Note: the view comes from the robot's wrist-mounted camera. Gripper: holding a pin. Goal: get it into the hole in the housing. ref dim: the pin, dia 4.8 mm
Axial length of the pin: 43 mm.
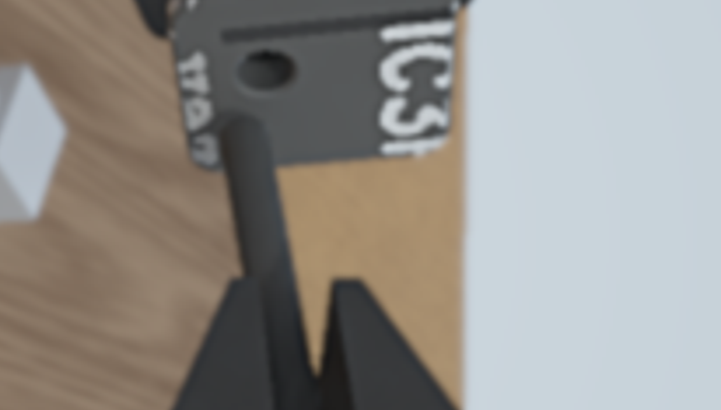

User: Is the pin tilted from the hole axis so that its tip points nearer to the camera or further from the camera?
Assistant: nearer
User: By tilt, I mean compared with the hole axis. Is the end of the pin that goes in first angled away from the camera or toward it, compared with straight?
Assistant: toward
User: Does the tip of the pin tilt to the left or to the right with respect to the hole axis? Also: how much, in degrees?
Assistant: 5° left
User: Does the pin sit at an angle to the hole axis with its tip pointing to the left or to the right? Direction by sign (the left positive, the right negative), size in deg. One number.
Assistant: 5
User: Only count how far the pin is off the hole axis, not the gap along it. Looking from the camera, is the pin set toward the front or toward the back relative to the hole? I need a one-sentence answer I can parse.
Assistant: It is set toward the back.
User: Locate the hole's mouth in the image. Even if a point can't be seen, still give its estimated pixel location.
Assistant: [265, 74]
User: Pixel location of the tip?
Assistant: [242, 127]
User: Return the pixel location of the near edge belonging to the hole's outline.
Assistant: [263, 52]
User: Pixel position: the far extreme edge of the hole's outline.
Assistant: [266, 94]
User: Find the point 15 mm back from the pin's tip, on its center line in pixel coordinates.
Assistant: [267, 266]
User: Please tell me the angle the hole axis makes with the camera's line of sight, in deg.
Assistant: 45
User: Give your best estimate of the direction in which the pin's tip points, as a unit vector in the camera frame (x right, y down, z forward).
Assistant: [-0.12, -0.85, 0.51]
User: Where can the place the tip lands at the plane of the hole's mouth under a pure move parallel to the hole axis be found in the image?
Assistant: [241, 117]
